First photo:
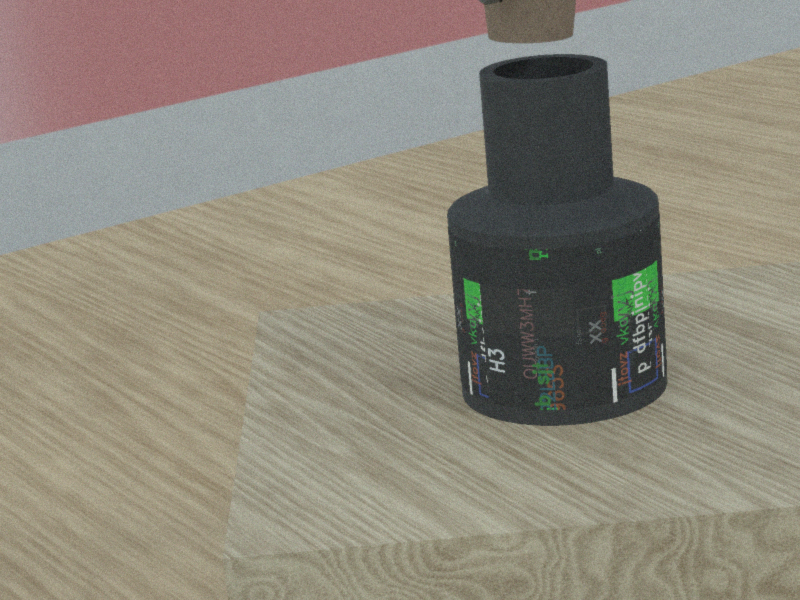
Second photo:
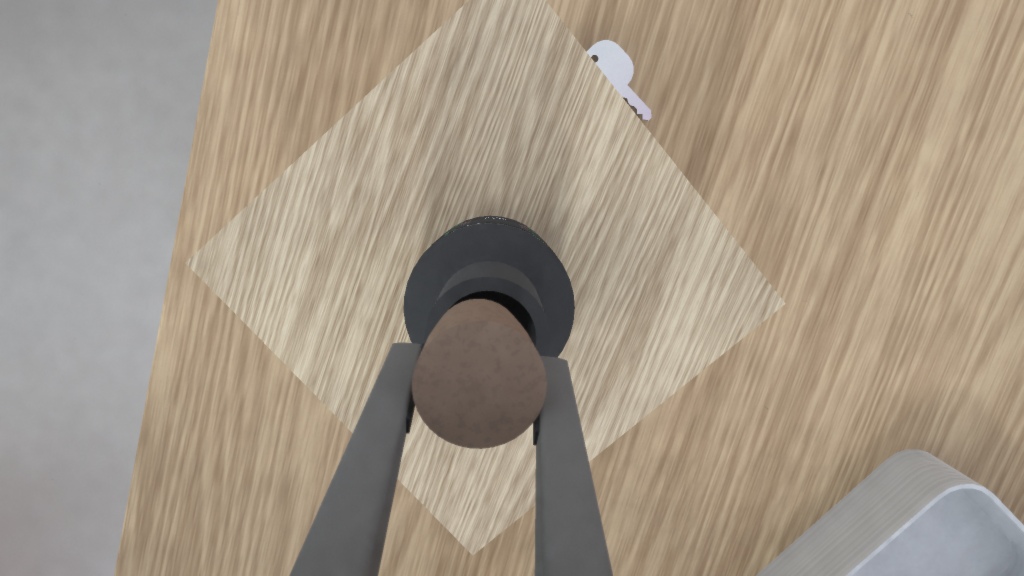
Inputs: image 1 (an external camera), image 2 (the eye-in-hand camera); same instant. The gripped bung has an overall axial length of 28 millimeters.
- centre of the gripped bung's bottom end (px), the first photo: [530, 36]
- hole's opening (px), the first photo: [543, 67]
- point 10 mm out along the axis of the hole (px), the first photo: [540, 25]
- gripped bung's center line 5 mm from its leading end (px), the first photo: [530, 14]
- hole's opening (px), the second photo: [487, 338]
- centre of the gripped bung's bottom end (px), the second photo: [478, 341]
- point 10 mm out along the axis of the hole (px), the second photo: [486, 350]
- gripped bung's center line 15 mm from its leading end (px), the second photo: [478, 362]
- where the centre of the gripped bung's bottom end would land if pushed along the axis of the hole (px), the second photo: [479, 332]
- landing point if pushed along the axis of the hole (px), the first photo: [533, 69]
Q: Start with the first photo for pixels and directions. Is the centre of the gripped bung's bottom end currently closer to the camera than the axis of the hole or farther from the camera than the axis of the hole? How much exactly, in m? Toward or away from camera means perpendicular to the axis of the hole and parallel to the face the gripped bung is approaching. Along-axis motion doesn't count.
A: 0.0007 m closer
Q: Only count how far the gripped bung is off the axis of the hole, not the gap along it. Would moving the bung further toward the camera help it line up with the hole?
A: No
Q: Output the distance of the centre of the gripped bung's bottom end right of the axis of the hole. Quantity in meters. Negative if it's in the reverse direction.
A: -0.0023
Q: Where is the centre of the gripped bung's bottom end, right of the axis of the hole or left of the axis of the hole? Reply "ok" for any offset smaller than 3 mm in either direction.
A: ok
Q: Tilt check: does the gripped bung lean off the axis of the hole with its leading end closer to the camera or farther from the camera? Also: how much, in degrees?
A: 1.3° closer
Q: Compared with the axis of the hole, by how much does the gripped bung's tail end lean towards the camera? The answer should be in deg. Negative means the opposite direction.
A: -1.3
